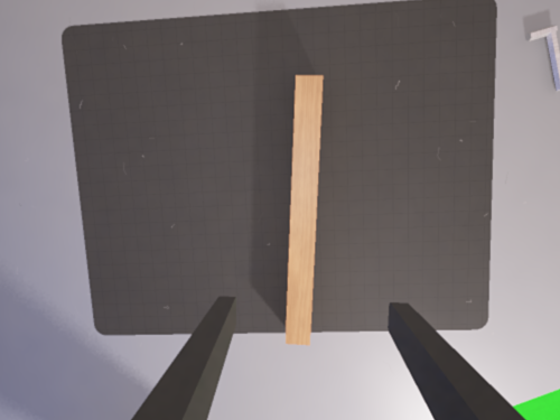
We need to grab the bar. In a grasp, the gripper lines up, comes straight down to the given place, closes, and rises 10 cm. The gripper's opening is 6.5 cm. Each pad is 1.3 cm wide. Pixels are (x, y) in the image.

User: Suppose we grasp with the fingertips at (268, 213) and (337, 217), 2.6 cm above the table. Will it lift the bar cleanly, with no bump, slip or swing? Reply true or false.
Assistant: true
